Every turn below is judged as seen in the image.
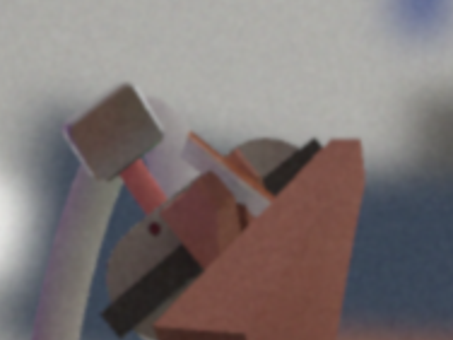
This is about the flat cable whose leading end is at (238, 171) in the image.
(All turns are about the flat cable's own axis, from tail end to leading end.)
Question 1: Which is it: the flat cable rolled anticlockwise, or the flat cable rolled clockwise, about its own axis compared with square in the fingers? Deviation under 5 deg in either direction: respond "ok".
Anticlockwise
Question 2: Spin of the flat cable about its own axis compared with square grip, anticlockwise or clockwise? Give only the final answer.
Anticlockwise
